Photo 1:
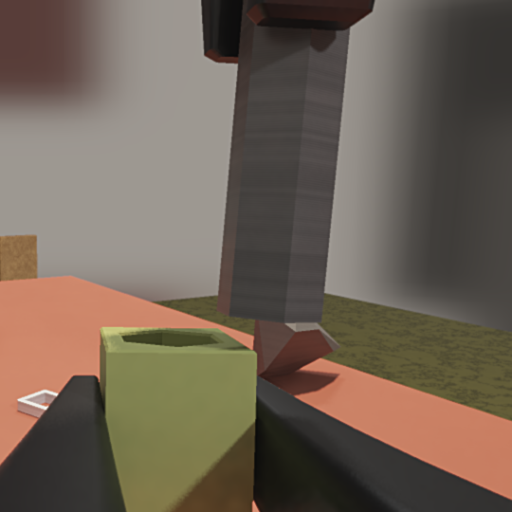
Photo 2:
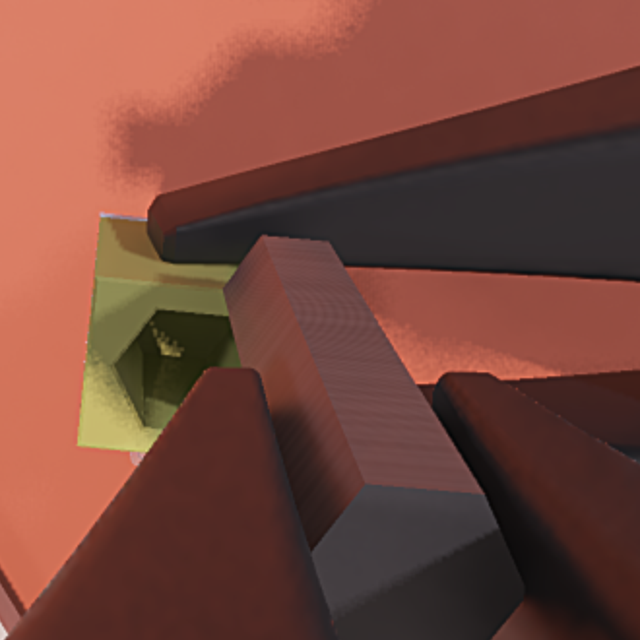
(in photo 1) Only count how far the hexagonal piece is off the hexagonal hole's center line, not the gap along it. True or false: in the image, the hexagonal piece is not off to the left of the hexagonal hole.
True

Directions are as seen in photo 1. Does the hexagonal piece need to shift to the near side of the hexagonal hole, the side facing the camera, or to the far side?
far

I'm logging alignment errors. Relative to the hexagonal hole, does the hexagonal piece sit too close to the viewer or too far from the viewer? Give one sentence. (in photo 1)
It sits too close to the viewer.

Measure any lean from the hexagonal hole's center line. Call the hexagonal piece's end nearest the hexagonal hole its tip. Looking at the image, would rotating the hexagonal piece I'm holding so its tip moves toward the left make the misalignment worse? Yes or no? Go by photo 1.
Yes

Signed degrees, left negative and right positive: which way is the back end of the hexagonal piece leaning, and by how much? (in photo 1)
+3.4°
